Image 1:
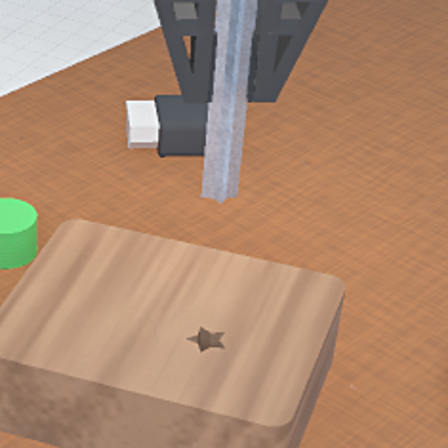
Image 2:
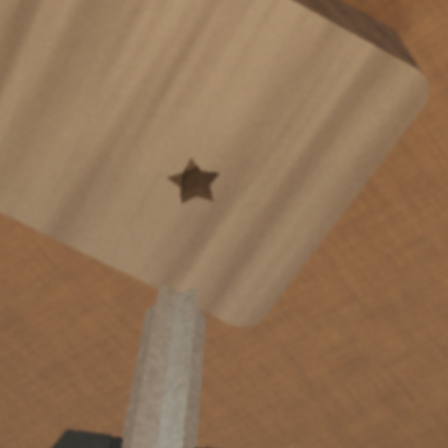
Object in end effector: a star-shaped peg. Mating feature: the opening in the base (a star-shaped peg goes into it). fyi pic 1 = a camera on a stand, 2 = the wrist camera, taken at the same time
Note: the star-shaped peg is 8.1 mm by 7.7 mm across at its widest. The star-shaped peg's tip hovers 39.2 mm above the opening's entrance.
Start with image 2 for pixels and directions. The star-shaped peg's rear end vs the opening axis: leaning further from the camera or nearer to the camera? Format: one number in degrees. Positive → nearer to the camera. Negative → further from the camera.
0
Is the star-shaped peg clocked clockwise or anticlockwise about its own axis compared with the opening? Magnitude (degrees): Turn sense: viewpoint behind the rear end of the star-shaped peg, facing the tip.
anticlockwise, 23 degrees
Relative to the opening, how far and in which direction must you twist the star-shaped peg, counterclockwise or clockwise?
Twist it 23° clockwise.
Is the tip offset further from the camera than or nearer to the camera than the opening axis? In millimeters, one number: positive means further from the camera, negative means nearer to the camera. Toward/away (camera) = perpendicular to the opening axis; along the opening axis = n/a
-3
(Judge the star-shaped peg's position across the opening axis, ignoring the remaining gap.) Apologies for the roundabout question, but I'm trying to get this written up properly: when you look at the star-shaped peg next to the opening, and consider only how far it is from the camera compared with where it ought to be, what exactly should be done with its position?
Move it farther from the camera
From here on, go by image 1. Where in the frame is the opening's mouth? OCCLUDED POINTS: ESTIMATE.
x=207, y=339
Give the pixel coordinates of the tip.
x=218, y=194
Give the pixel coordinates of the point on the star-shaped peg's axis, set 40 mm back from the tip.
x=234, y=23
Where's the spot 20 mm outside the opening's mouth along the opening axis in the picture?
x=213, y=272
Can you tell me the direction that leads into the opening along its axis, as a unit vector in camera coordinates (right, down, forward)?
[-0.02, 0.72, 0.70]
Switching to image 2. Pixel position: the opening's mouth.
x=194, y=182
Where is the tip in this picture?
x=176, y=305
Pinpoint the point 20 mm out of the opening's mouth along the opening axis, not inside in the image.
x=185, y=243
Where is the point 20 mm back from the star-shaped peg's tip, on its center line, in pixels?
x=161, y=421
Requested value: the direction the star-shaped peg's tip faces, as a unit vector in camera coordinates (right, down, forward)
[0.10, -0.41, 0.91]
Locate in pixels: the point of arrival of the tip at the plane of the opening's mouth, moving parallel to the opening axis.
x=196, y=169
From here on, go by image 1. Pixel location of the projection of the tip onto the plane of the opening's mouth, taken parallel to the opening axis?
x=206, y=332
